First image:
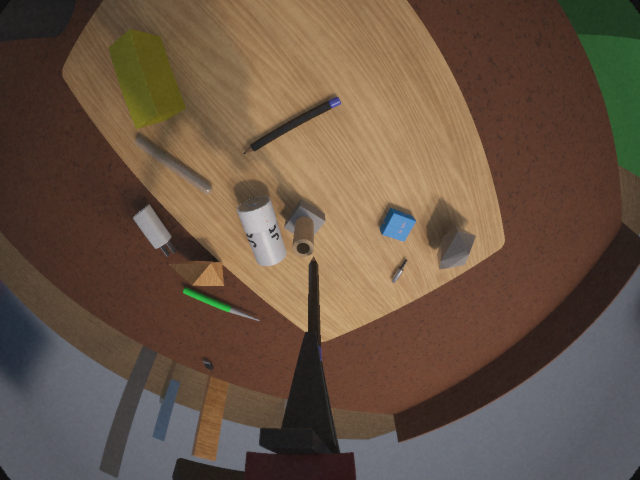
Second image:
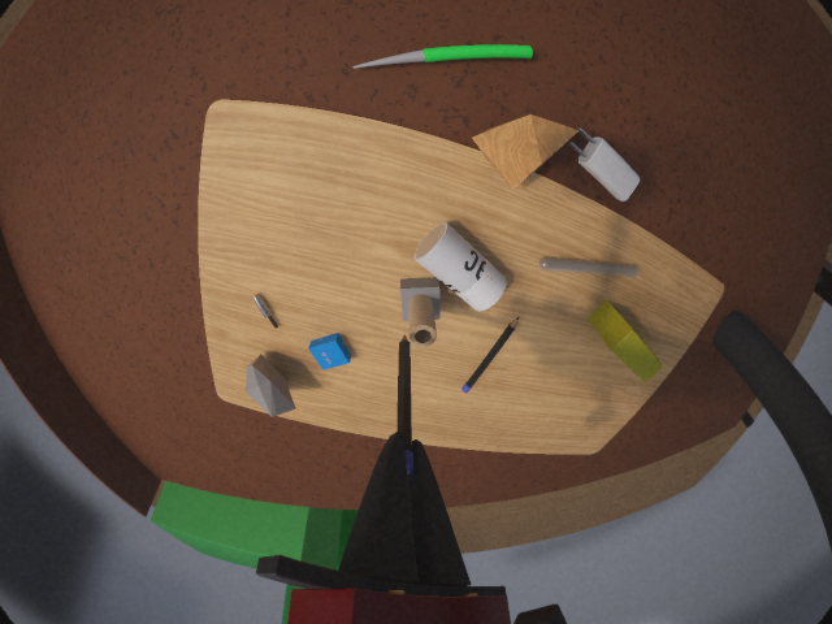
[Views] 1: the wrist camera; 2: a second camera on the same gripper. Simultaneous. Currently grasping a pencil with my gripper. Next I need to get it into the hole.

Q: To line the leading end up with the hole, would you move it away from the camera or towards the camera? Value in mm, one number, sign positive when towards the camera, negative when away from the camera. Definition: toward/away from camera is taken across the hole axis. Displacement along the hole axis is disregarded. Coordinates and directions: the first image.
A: +8
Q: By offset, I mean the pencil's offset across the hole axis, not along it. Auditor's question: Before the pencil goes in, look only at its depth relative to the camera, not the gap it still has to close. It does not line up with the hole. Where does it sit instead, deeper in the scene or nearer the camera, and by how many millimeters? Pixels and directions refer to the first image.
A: Deeper in the scene, 8 mm
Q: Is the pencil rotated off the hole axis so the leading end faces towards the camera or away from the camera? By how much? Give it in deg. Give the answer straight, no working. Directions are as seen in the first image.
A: 0 deg
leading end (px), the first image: (313, 256)
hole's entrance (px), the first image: (303, 248)
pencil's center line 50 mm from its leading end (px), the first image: (313, 301)
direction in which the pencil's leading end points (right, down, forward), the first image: [-0.02, -0.54, 0.84]
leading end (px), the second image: (404, 335)
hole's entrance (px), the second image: (423, 336)
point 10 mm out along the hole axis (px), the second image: (423, 346)
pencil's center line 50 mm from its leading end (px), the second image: (404, 393)
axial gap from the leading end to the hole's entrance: 0 mm
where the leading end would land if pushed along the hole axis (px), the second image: (404, 334)
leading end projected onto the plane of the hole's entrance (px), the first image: (313, 256)
